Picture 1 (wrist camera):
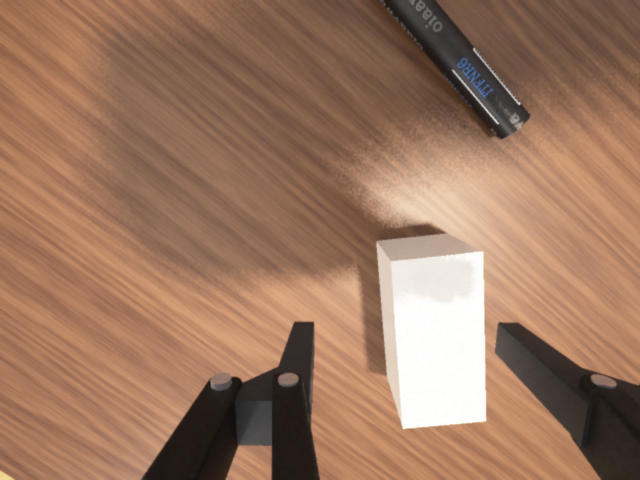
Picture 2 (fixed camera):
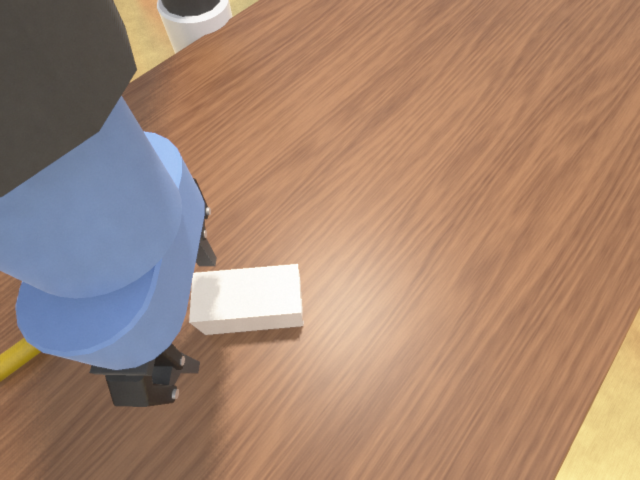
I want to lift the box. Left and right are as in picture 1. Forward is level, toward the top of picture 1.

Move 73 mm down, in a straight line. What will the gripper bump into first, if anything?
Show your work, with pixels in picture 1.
Path of the gripper's tip: [405, 337] to [374, 272]
Height above the table: 74 mm to 1 mm
After 34 mm, a finger hits the box at [460, 287].
Answer: The box
